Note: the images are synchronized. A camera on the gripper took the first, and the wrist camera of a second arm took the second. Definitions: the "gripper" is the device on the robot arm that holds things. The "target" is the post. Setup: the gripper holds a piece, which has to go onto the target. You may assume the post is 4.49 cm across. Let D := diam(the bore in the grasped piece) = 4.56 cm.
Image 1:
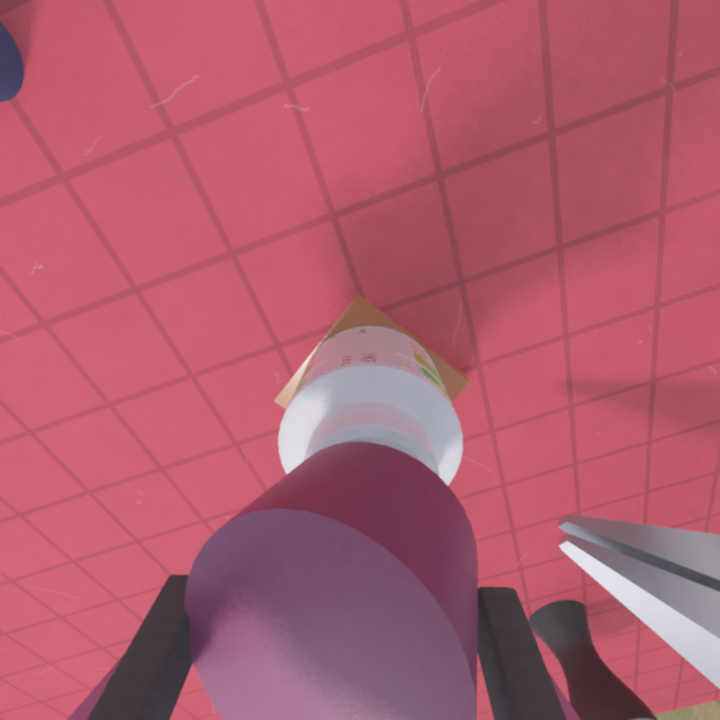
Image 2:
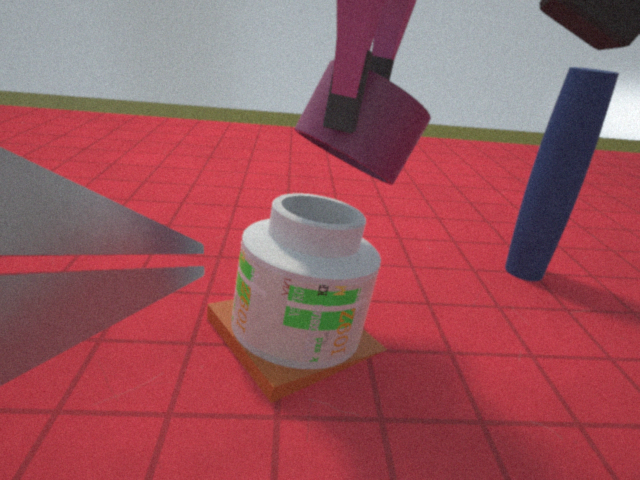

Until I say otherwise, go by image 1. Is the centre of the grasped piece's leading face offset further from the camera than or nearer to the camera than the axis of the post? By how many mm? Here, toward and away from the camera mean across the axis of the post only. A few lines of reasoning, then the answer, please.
Image 1: leading end at [369, 541], post at [369, 485]
Image 2: leading end at [343, 158], post at [320, 209]
Let g be the gap along the axis, d the offset away from image 1's camera, and s the offset to the right in image 1
s ≈ 0.0 mm
In image 1 it looks 12.7 mm out along the axis: 0.66 g + 0.75 d = 12.7
In image 2 it looks 24.3 mm out along the axis: 0.95 g + 0.06 d - 0.3 s = 24.3
Solving: g = 26.0 mm, d = -5.9 mm
=> 5.9 mm nearer
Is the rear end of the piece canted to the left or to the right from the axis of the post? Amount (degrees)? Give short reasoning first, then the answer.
Leading end at [369, 541]
30 mm back along its center line: [314, 650]
If it were straight, that would be at [368, 696]
The difference has a component of 53.9 px to the left
At about 6.1 px/mm, that's 53.9 / 6.1 = 8.8 mm
Its rear end leans asin(8.8 / 30) = 17° that way, so its leading end points to the right
=> 17° left
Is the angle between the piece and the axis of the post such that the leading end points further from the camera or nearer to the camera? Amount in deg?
15° further
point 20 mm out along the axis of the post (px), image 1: [369, 538]
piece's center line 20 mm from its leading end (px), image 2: [365, 117]
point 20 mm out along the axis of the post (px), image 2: [328, 167]
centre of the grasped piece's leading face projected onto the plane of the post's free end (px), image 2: [331, 212]
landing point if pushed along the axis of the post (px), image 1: [369, 470]
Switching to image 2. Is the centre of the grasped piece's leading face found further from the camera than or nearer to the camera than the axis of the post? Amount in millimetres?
1.2 mm nearer
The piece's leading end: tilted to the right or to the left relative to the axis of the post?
left
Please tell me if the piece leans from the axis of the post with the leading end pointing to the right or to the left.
left
